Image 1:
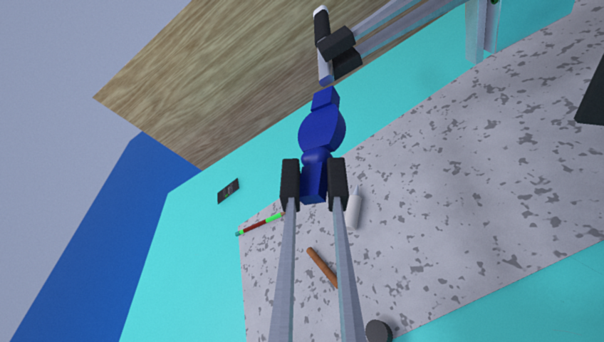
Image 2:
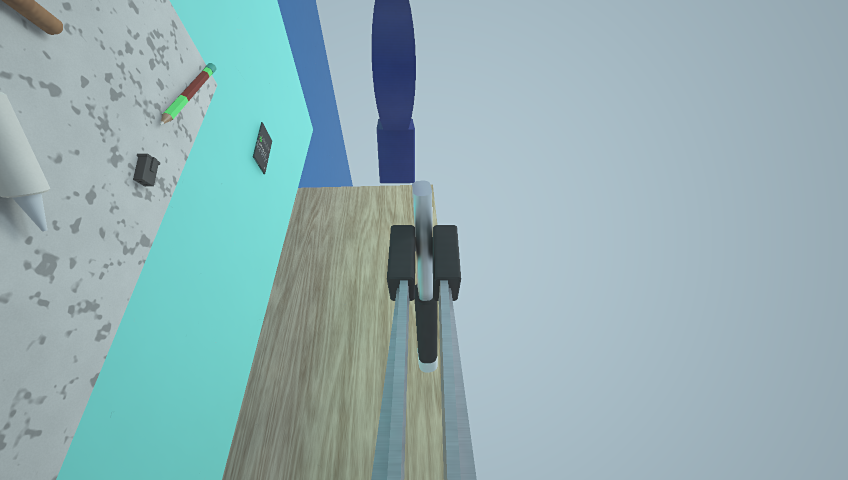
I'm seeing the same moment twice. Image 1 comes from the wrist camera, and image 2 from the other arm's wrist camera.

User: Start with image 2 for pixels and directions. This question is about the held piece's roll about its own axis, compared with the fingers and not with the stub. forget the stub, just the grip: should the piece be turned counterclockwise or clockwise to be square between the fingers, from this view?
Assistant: clockwise
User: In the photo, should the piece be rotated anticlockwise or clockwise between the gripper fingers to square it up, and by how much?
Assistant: It should be rotated 30° clockwise between the fingers.
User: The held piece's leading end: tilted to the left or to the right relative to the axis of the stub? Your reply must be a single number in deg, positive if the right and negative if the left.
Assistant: -3
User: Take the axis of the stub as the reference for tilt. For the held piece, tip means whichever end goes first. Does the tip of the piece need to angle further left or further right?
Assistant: Further right
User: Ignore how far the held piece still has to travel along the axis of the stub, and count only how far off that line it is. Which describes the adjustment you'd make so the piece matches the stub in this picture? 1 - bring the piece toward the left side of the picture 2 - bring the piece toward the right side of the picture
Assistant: 2
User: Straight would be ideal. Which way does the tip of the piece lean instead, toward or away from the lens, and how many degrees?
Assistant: Toward the lens, 8°
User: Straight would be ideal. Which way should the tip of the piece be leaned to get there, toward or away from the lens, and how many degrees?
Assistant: Away from the lens, 8°
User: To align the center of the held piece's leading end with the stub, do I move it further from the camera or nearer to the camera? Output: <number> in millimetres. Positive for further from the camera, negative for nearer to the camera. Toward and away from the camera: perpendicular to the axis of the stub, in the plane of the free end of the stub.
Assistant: -4
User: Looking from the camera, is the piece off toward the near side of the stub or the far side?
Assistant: Far side
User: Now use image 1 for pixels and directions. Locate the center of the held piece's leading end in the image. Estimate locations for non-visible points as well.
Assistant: (326, 95)
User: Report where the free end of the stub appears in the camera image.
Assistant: (326, 80)
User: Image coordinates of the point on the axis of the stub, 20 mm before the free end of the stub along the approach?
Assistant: (328, 100)
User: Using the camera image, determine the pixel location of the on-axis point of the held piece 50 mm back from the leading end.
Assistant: (318, 152)
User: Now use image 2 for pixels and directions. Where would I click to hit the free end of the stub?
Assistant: (421, 188)
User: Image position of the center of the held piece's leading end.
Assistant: (397, 175)
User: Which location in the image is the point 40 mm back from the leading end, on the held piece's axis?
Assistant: (393, 35)
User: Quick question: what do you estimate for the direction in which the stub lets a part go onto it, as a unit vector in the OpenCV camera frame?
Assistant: [0.03, 0.76, 0.64]
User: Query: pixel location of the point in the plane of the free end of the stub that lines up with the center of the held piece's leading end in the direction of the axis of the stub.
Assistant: (397, 183)
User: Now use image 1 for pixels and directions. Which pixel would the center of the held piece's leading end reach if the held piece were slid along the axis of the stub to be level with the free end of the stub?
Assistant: (326, 92)
